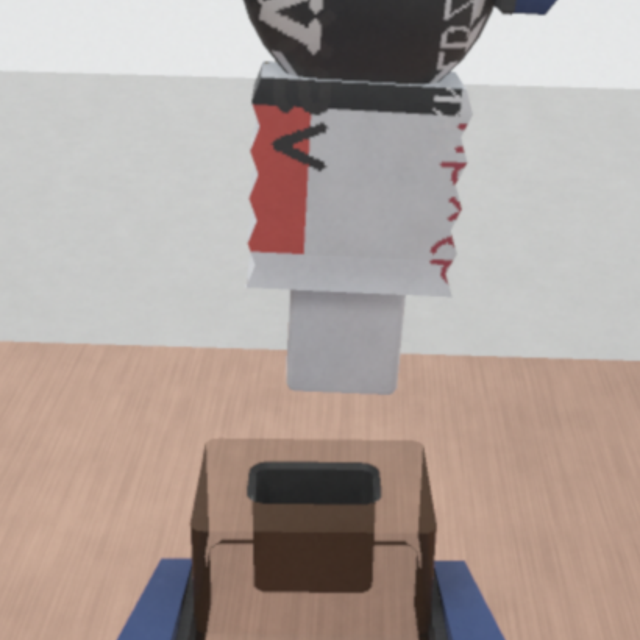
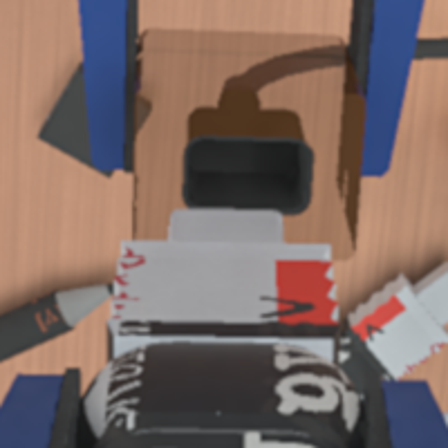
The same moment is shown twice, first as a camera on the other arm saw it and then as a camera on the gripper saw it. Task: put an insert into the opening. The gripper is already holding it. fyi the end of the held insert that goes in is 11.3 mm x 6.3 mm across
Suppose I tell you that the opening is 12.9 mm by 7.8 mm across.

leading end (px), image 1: [340, 380]
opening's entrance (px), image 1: [314, 482]
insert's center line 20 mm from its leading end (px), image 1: [353, 192]
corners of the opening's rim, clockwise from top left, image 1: [255, 463], [373, 464], [376, 502], [251, 500]
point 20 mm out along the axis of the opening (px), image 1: [316, 305]
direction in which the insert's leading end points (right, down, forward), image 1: [-0.06, 0.89, 0.45]
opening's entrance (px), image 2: [248, 176]
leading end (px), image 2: [226, 236]
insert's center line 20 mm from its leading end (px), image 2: [224, 321]
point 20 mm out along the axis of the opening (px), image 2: [257, 251]
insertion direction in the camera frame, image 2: [-0.08, -0.36, 0.93]
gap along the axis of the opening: 10.8 mm
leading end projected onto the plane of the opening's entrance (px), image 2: [222, 197]
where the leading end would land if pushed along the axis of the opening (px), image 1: [338, 471]
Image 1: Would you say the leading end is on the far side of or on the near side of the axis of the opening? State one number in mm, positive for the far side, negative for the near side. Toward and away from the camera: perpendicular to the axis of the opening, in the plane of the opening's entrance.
2.5
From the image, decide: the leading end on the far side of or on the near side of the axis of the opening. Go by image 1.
far side
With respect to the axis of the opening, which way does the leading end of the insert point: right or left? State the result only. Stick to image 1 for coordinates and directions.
left
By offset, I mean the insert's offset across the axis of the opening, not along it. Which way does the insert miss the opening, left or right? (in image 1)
right
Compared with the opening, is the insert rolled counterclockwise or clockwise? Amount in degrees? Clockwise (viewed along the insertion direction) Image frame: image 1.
1 degree counterclockwise
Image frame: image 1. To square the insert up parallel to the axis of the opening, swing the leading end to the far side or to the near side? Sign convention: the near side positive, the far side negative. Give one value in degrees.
1
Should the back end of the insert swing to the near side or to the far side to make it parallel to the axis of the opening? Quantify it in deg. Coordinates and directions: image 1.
1 degree to the far side
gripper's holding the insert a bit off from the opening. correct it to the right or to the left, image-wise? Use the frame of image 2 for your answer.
to the right
